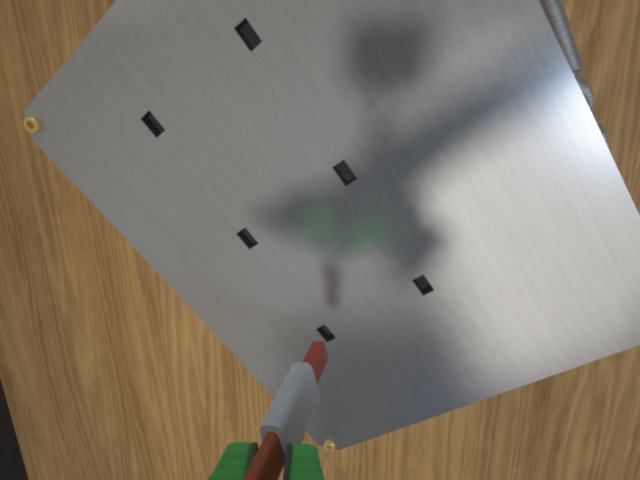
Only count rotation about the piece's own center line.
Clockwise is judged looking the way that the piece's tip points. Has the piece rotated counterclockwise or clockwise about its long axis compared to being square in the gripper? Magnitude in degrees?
15° counterclockwise
